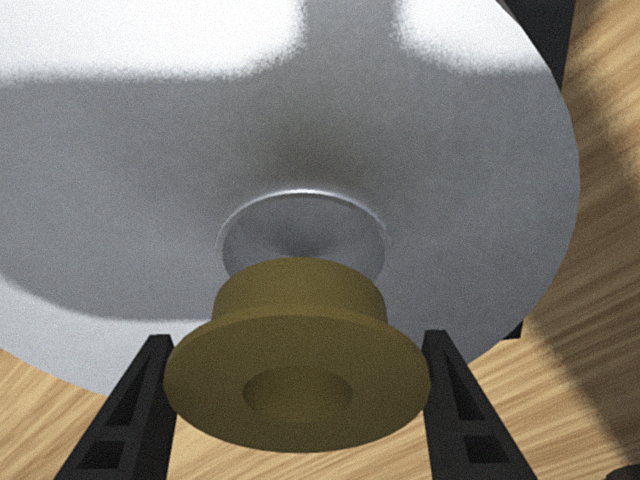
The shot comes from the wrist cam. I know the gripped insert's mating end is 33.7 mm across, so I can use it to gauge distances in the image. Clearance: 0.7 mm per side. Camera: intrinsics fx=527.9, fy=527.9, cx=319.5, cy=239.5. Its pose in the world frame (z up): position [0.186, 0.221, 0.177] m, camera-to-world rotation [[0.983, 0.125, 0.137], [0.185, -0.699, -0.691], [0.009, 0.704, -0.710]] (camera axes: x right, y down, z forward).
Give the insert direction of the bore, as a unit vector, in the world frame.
[0.00, 0.00, -1.00]

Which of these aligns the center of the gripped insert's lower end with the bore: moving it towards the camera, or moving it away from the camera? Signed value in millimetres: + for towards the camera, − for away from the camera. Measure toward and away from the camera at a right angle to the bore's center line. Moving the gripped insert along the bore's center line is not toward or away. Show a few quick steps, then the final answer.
Leading end at (300, 316), bore at (303, 259)
Gap along the axis ≈ 15.3 mm
Pushed straight in, it lands at (301, 259)
Its miss has a component of 0.4 px towards the camera
Scale that way ≈ 3.16 px/mm
Offset = 0.4 / 3.16 = 0.1 mm
Final answer: -0.1

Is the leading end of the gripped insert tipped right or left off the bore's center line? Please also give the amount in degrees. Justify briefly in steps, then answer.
Leading end at (300, 316)
10 mm back along its center line: (298, 360)
If it were straight, that would be at (299, 360)
The difference has a component of 0.2 px left
At about 5.5 px/mm, that's 0.2 / 5.5 = 0.0 mm
Its tail end leans asin(0.0 / 10) = 0° that way
Final answer: 0°

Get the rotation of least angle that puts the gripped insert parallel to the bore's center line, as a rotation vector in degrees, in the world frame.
[0, 0, 0]

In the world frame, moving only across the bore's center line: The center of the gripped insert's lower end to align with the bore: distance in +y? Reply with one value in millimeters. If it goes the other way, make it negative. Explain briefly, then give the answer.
Move right ≈ 0.6 mm, along [0.99, 0.15, 0.00]
Move away from the camera ≈ 0.1 mm, along [0.15, -0.99, 0.00]
y: 0.6 × 0.15 + 0.1 × -0.99 = 0.0 mm
Final answer: 0.0

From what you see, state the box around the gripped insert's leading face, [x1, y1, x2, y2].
[213, 256, 386, 363]

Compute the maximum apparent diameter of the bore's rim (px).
163

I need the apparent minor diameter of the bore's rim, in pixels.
111

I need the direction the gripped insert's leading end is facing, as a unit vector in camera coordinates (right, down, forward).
[-0.01, -0.70, 0.72]

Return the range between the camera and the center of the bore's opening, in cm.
11.4 cm

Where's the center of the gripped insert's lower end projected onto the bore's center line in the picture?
(302, 316)
